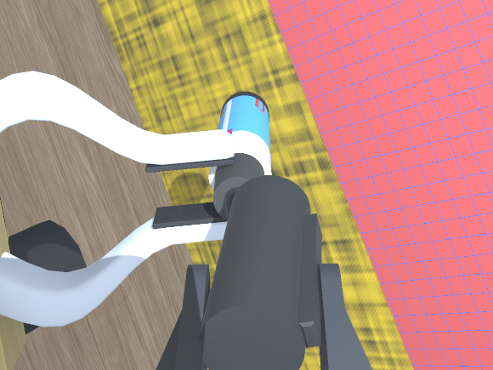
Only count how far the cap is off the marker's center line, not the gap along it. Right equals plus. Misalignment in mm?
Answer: 7.8 mm
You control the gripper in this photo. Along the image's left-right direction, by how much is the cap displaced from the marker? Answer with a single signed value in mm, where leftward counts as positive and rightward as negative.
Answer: -7.8 mm
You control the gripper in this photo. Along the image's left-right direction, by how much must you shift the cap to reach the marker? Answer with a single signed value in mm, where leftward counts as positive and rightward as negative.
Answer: +7.8 mm
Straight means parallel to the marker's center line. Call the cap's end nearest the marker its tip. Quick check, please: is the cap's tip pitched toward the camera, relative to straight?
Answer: Yes
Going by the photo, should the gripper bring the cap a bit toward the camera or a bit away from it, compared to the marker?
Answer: A bit away from the camera, 3.2 mm.
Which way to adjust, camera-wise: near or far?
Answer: Far.
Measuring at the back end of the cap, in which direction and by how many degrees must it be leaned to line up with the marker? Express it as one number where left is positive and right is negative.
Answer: -5°
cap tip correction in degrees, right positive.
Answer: -5
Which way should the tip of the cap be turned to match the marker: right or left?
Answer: Left
